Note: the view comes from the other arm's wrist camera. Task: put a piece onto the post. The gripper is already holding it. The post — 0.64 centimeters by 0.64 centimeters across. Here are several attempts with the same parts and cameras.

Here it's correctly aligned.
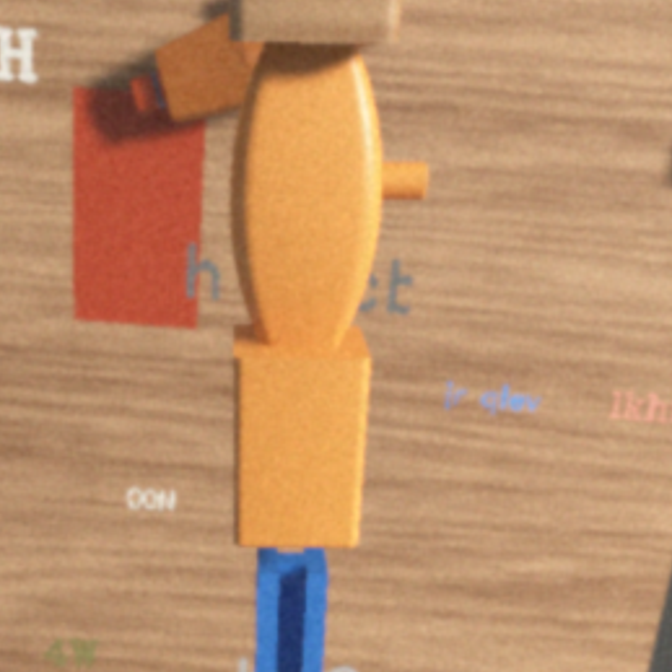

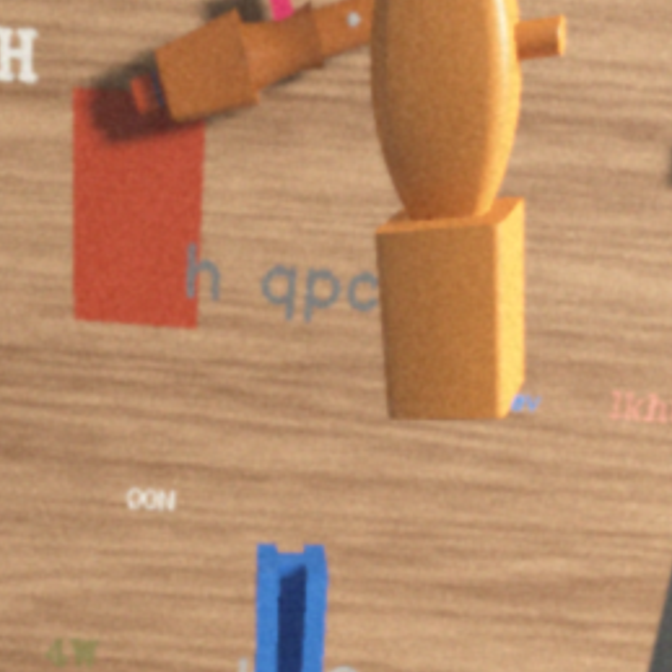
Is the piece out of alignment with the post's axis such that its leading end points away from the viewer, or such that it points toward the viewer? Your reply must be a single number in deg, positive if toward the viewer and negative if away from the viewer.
-1.5
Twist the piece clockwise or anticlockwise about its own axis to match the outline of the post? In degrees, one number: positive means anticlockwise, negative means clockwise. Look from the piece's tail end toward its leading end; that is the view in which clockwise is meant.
21.3
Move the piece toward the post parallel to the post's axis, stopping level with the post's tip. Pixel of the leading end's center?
[442, 518]

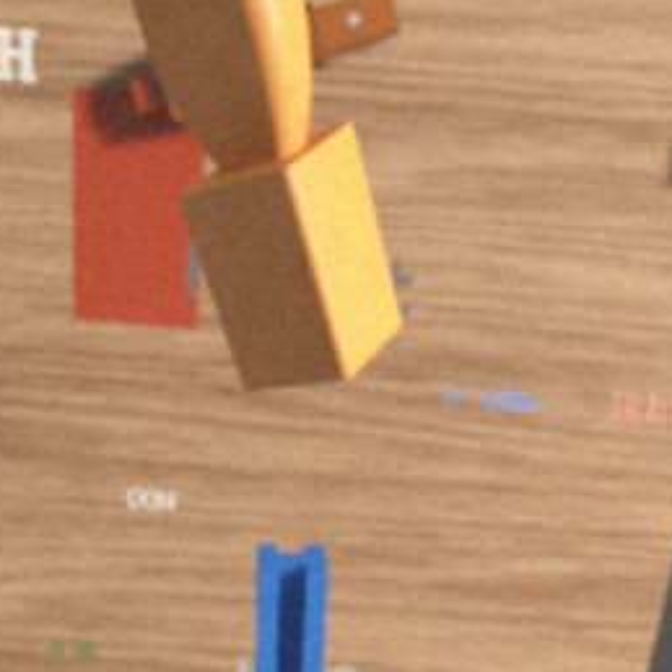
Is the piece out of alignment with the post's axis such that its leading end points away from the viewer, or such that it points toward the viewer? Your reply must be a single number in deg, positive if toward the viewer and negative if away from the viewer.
-3.6
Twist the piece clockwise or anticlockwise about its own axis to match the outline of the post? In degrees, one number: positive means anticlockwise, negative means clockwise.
31.9
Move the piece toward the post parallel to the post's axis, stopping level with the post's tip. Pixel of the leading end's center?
[314, 547]

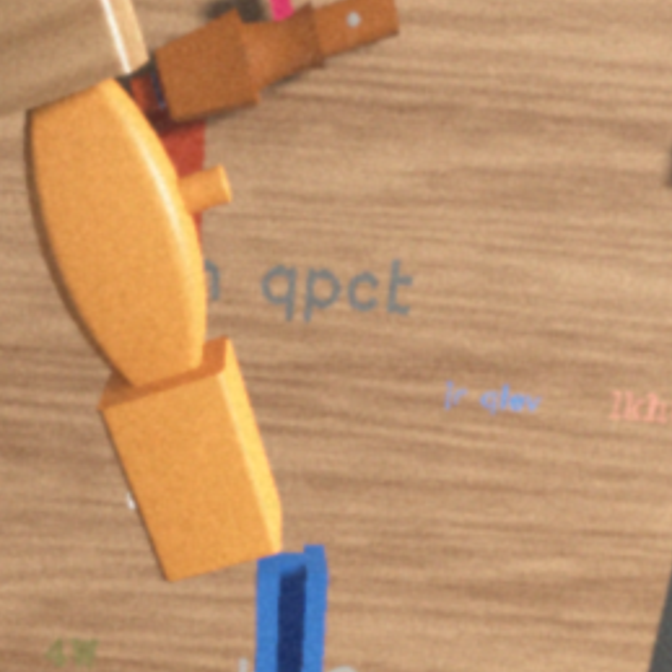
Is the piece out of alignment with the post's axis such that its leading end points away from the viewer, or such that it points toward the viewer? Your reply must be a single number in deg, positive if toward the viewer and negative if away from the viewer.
-1.5
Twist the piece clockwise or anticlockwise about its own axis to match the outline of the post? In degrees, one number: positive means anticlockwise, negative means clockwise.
1.4
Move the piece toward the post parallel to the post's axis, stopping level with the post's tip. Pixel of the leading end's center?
[223, 561]
